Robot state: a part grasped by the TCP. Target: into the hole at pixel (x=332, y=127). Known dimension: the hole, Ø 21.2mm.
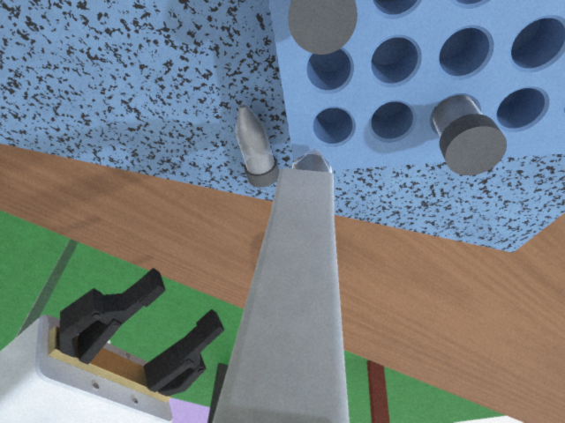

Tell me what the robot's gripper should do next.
Tilt the part's back end 3° right, pivoting on its tip. Move the part 9.4 mm right and 11.8 mm toward the camera. Then guide it straight in.
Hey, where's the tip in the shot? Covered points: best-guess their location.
(314, 152)
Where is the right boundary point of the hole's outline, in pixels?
(352, 127)
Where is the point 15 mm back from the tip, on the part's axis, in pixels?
(312, 167)
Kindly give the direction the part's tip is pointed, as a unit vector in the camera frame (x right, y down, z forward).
[0.15, -0.65, 0.75]
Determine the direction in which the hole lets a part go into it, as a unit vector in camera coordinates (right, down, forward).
[0.09, -0.65, 0.76]
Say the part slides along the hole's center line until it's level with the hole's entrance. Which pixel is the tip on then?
(315, 146)
